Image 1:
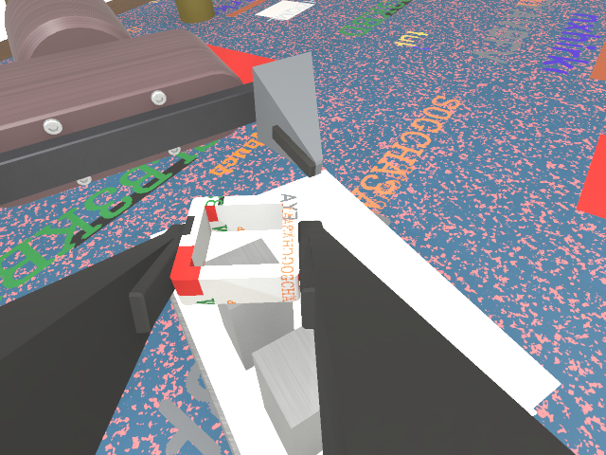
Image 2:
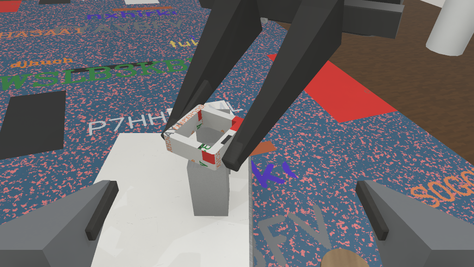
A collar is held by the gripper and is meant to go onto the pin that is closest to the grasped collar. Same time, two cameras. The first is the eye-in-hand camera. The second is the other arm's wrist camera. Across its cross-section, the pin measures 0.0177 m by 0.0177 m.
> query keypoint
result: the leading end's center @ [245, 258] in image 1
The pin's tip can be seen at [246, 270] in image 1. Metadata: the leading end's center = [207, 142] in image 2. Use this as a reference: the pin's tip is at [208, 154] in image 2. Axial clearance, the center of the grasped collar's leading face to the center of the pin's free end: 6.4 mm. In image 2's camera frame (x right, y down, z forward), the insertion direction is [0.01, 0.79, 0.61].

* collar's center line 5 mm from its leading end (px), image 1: [242, 244]
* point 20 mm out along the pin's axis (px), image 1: [236, 216]
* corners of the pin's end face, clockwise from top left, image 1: [203, 262], [261, 237], [291, 279], [229, 310]
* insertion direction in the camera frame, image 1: [0.02, 0.70, 0.71]
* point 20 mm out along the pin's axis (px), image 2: [204, 120]
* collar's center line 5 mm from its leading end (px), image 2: [206, 134]
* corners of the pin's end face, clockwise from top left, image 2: [192, 142], [227, 142], [225, 167], [186, 167]
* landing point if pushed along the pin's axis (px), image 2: [208, 153]
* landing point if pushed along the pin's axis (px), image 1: [248, 274]
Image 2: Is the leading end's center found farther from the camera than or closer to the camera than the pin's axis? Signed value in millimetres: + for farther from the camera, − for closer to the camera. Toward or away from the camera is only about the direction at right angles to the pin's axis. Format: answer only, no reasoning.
1.1
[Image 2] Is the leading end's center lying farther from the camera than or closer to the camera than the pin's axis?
farther
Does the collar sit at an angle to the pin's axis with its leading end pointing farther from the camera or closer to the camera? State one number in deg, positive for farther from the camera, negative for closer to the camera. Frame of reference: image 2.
1
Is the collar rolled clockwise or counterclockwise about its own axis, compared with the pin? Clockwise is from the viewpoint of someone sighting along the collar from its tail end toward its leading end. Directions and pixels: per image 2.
clockwise
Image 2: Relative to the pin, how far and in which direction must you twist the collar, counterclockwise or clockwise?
Twist it 29° counterclockwise.
